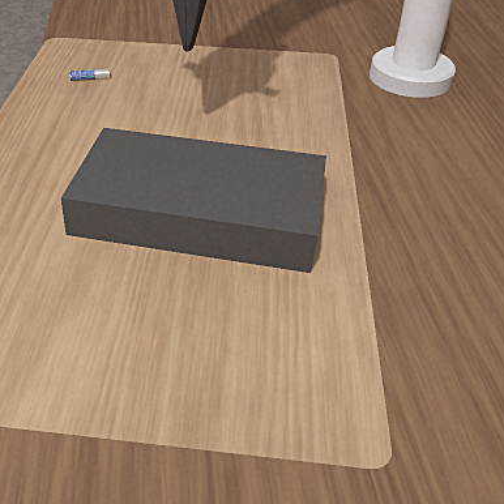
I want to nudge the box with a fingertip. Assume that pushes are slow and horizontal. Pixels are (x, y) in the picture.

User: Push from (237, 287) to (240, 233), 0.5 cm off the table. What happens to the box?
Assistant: It slides, and turns counterclockwise by about 10° (seen from above).
